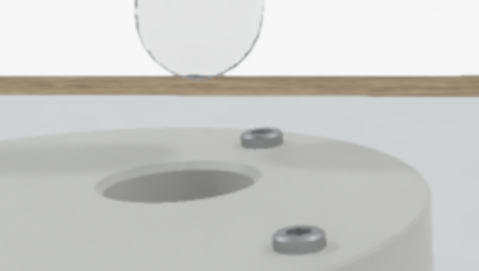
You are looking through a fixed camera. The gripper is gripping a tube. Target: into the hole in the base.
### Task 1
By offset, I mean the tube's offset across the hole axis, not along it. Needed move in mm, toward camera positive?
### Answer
14 mm

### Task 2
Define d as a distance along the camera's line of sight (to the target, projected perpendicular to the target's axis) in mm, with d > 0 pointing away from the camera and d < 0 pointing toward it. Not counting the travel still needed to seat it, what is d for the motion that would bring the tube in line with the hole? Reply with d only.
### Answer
-14

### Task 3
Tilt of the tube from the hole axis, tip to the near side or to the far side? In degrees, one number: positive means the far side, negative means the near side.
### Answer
1

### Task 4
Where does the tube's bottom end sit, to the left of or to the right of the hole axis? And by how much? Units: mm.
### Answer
3 mm right

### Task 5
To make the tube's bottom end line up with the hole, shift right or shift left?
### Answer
Left

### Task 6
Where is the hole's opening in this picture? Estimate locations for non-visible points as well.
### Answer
(177, 180)

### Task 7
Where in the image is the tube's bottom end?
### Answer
(195, 77)

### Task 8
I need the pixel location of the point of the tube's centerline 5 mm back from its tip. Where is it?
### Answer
(197, 39)

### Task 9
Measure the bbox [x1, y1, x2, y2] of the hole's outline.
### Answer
[102, 162, 254, 200]

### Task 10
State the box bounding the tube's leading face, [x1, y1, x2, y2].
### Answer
[182, 74, 208, 79]

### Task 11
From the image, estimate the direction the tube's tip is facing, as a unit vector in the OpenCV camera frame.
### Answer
[-0.05, 0.92, 0.38]

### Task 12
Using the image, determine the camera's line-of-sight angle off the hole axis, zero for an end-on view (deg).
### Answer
76

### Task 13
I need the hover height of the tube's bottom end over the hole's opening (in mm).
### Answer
10

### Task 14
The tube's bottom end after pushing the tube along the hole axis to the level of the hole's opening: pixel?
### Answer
(201, 153)

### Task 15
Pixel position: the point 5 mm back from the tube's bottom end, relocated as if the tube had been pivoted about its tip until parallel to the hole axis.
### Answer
(192, 39)

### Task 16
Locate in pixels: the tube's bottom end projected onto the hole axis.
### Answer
(171, 99)
